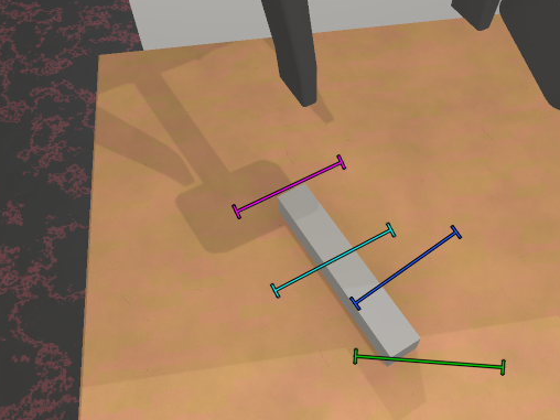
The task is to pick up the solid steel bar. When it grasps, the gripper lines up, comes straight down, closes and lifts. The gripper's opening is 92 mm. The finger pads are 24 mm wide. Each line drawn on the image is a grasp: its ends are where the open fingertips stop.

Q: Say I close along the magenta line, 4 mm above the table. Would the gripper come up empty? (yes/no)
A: yes
